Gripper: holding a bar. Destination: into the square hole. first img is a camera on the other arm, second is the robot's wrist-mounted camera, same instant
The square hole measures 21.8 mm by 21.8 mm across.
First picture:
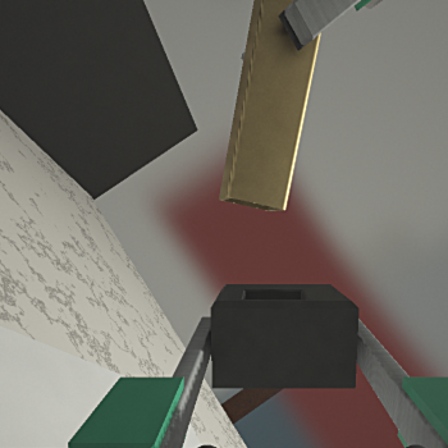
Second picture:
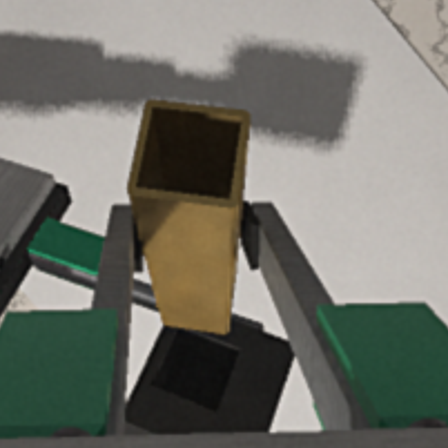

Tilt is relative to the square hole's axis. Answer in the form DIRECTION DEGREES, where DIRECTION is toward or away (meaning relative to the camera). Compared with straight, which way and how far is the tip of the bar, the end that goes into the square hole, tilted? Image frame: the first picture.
toward 2
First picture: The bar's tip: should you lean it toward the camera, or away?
away
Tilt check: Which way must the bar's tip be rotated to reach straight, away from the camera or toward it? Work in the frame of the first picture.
The tip must be rotated 2° away from the camera.
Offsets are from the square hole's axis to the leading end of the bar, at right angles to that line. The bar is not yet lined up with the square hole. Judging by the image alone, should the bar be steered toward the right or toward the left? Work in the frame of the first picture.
Toward the right
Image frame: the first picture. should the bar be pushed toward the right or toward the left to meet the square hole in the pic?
toward the right
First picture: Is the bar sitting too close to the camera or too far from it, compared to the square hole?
Too close
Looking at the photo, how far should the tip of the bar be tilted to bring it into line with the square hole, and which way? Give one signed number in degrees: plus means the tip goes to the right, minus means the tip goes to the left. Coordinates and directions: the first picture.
11°
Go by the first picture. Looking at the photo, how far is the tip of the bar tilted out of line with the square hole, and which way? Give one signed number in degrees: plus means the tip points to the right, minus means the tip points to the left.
-11°
